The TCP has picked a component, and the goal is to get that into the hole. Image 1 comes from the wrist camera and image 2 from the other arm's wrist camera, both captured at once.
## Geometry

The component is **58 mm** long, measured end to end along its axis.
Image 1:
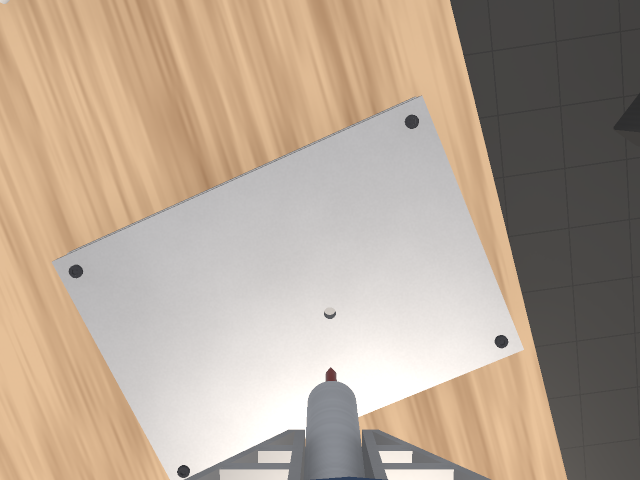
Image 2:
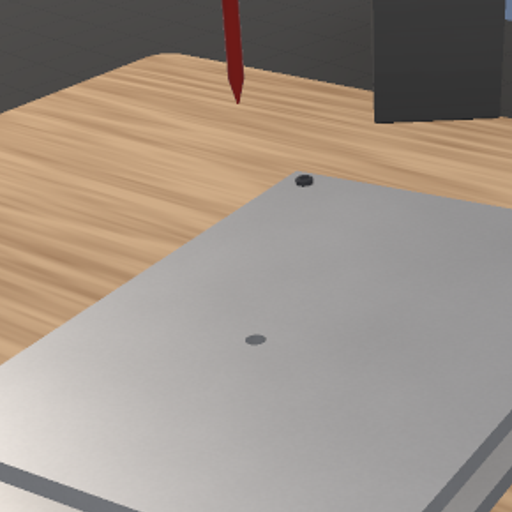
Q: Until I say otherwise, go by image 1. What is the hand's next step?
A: It's lined up and straight, so slide it straight in.
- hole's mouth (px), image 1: (329, 313)
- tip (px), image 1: (330, 367)
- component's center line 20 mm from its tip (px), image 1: (332, 407)
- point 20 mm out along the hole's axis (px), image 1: (330, 336)
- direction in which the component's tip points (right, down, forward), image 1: [0.00, -0.21, 0.98]
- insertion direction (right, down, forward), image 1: [0.00, -0.20, 0.98]
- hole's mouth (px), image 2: (255, 339)
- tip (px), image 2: (238, 103)
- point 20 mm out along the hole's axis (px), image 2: (247, 231)
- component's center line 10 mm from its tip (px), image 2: (232, 36)
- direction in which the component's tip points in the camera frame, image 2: [0.07, 0.80, 0.60]
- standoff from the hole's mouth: 40.6 mm
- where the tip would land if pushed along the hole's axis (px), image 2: (256, 338)
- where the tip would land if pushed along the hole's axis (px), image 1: (328, 314)
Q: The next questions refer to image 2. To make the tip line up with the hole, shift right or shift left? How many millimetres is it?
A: 0.2 mm left
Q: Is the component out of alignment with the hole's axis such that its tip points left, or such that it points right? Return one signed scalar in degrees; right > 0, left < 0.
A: 0
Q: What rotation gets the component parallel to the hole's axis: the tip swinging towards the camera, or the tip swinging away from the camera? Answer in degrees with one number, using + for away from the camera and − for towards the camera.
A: 0
